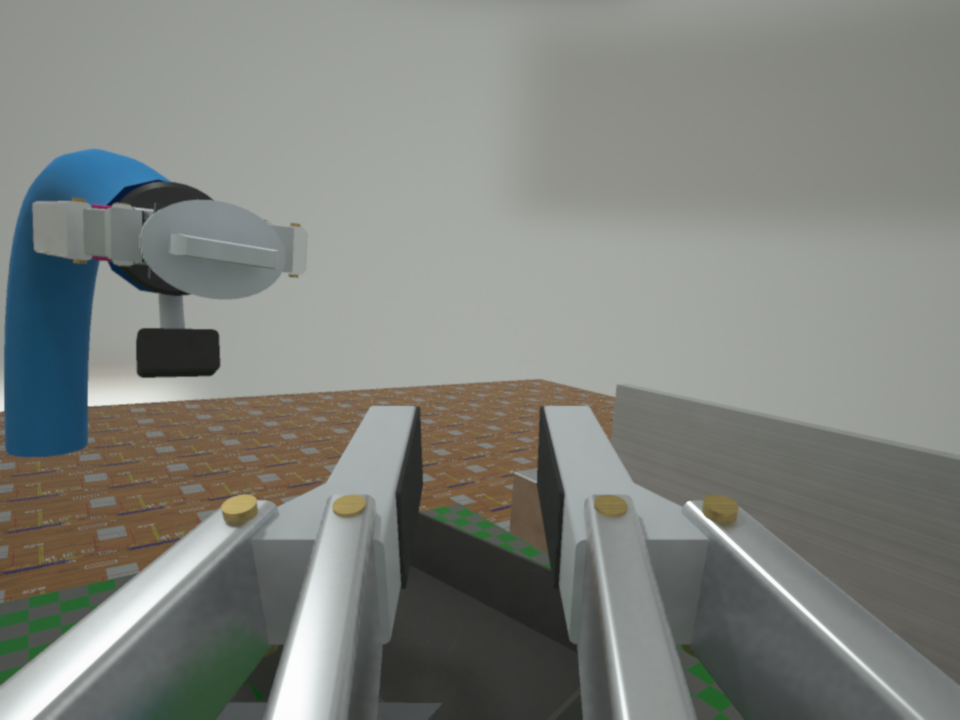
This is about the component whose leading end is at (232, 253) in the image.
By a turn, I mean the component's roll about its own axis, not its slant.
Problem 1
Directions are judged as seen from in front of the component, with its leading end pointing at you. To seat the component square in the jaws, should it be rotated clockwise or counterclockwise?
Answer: Counterclockwise
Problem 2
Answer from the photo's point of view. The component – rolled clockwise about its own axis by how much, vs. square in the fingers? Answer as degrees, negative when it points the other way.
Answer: +4.4
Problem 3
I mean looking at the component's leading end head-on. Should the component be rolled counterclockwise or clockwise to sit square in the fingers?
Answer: Counterclockwise
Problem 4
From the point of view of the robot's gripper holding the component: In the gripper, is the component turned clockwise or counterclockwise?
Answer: Counterclockwise
